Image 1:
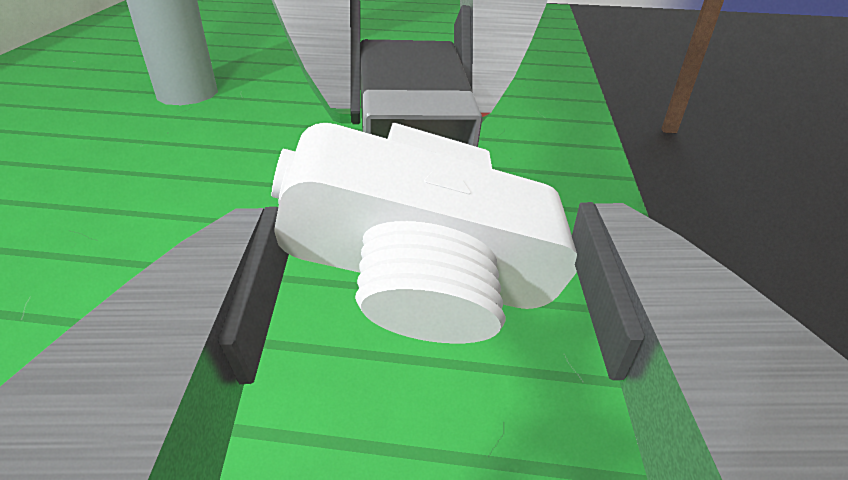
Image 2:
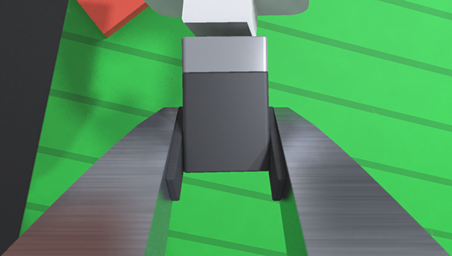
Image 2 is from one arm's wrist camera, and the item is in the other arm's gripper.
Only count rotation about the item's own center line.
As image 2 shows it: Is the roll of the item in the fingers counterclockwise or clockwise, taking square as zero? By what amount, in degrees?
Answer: Counterclockwise, 20°
